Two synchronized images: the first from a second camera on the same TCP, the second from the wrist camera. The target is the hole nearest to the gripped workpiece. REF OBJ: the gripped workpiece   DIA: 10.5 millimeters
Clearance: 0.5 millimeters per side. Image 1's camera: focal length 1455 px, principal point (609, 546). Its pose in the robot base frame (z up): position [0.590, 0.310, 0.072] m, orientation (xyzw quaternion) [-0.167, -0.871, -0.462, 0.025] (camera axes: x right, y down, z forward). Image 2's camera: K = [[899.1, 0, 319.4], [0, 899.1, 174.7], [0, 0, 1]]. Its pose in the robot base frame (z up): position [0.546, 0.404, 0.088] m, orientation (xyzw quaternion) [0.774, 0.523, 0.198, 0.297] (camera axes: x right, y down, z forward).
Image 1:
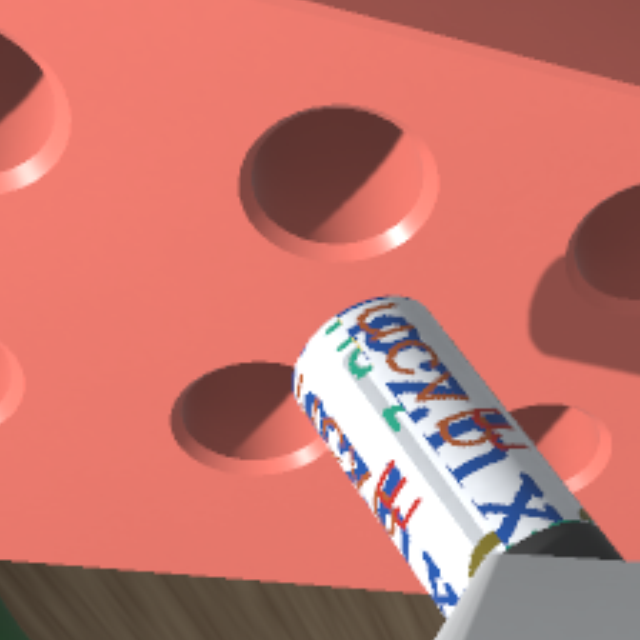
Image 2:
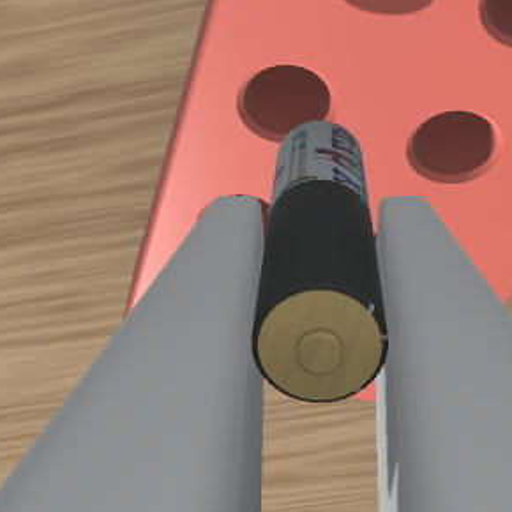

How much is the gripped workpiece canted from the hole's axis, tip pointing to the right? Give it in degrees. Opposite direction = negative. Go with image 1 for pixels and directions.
-22
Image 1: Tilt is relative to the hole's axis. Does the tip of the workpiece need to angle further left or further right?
Further right
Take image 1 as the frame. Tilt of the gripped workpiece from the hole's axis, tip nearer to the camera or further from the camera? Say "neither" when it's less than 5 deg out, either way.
neither
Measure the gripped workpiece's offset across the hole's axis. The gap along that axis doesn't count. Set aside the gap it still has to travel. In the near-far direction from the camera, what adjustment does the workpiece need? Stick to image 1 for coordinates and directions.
Move it nearer the camera.
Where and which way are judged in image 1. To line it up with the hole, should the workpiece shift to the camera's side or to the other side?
the camera's side
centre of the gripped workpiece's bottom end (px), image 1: (362, 355)
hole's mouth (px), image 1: (340, 187)
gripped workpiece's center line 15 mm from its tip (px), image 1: (479, 514)
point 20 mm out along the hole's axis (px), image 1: (370, 406)
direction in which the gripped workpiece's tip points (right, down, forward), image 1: [-0.55, -0.70, 0.45]
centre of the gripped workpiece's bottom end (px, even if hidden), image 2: (319, 160)
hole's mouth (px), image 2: (287, 104)
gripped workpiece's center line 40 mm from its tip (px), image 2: (319, 321)
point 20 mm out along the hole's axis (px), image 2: (281, 210)
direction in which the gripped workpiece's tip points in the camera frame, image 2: [0.00, -0.34, 0.94]
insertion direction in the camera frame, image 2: [0.00, -0.67, 0.75]
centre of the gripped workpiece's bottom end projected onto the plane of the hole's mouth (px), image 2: (320, 103)
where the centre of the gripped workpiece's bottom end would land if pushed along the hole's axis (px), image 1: (346, 237)
